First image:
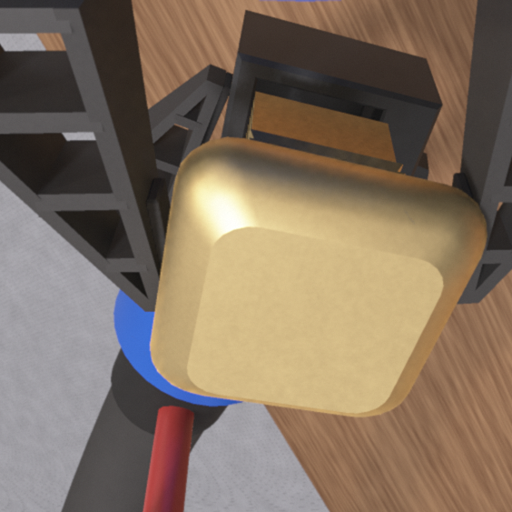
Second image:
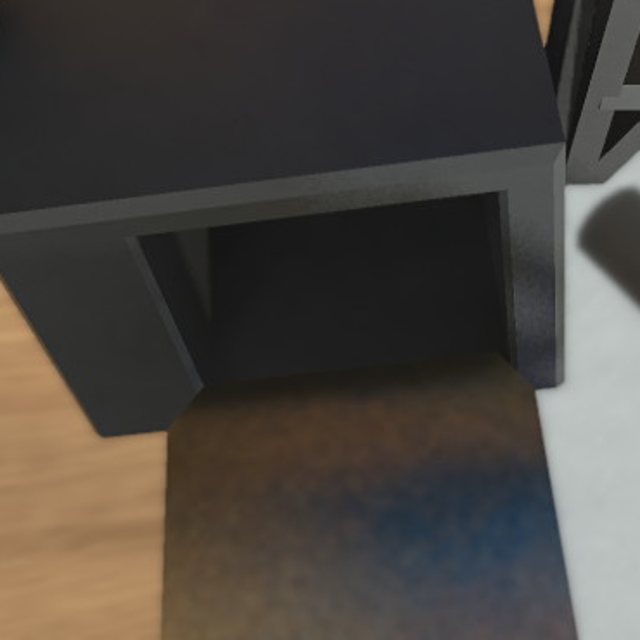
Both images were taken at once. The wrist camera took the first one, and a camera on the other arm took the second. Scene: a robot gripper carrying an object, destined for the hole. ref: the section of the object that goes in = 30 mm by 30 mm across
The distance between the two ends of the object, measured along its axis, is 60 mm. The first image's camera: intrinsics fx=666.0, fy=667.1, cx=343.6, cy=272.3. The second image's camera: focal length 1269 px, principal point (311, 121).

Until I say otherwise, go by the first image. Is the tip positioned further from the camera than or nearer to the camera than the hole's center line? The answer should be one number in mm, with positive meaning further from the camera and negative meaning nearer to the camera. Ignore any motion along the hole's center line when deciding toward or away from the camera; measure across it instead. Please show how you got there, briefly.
The first image: tip at (306, 154), hole at (306, 151)
The second image: tip at (366, 433), hole at (339, 314)
Let g be the gap along the axis, d the offset away from the first image's camera, and s the offset to the right in the first image
s ≈ 0.0 mm
In the first image it looks 0.6 mm out along the axis: 0.5 g + 0.86 d = 0.6
In the second image it looks 11.0 mm out along the axis: 0.85 g - 0.49 d + 0.18 s = 11.0
Solving: g = 10.0 mm, d = -5.1 mm
So: -5.1
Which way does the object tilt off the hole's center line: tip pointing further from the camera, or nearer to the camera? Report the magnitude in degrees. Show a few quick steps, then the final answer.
If it were straight, the object would be seen about 30° from end-on
It's seen about 30° from end-on
Its back end leans 30 - 30 = 0°
So: 0°
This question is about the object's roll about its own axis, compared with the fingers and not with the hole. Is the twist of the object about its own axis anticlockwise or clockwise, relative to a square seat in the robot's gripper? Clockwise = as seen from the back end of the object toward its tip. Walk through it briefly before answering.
Across its tip, its midline runs from (254, 142) to (356, 165)
Square in the fingers, that would run from (253, 155) to (358, 153)
So it's rolled about 16° clockwise
So: clockwise
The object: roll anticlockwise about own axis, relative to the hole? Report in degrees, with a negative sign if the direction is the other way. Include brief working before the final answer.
Across its tip, its midline runs from (254, 142) to (356, 165)
Matched to the hole, that would run from (254, 142) to (356, 165)
So it's rolled about 0°
So: 0
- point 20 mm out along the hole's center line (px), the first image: (306, 195)
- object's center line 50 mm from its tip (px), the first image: (308, 294)
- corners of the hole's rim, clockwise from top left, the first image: (257, 80), (383, 111), (347, 213), (233, 189)
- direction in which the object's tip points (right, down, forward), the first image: [-0.05, -0.64, 0.76]
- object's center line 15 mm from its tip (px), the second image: (379, 597)
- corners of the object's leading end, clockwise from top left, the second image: (204, 385), (496, 351), (506, 475), (258, 501)
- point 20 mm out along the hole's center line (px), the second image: (353, 519)
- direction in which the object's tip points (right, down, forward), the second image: [-0.04, -0.77, 0.64]
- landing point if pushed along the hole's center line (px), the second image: (359, 339)
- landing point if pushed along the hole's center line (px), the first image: (305, 134)
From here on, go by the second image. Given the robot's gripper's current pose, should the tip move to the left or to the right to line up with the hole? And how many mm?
left, 1.7 mm
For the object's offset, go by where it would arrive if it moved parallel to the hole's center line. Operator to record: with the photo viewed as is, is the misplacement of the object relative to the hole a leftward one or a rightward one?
Rightward
